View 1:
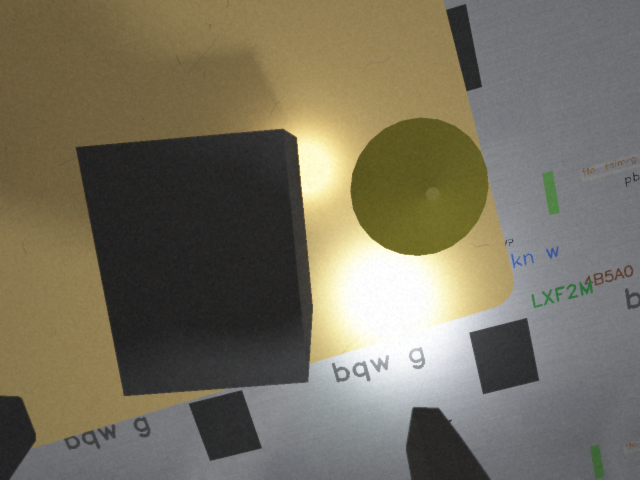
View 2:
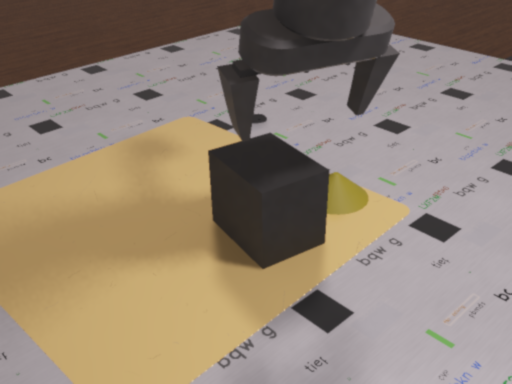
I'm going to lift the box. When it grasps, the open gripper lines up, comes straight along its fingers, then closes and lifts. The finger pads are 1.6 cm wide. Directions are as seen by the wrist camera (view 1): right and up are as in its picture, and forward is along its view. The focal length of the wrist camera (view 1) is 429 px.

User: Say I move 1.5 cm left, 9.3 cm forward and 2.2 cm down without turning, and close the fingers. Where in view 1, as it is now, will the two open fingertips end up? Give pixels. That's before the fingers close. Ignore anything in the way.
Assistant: (131, 382) and (337, 388)

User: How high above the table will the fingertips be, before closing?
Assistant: 3.2 cm

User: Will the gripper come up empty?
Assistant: Yes
